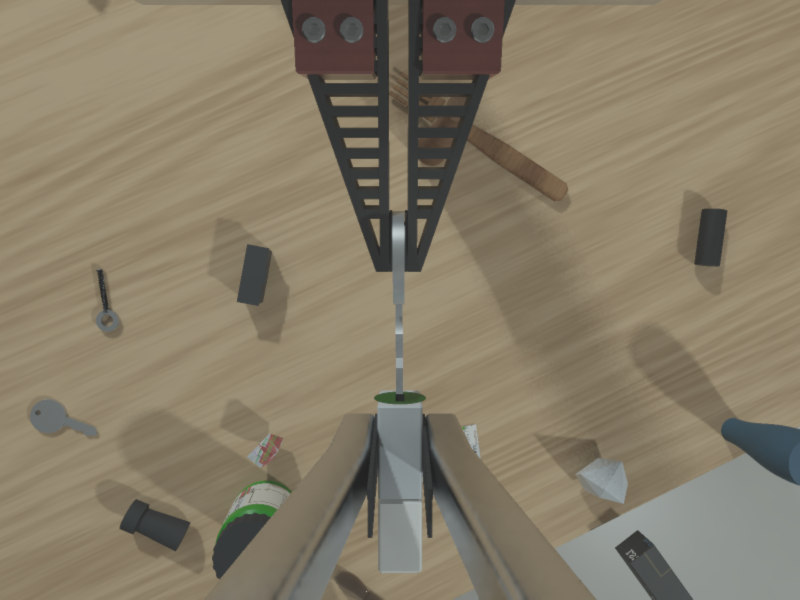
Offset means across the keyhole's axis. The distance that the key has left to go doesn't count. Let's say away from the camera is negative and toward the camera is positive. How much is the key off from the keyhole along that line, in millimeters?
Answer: +4.3 mm

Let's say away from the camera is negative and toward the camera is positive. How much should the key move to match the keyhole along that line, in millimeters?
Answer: -4.3 mm

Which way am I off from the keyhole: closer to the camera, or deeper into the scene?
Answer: Closer to the camera.
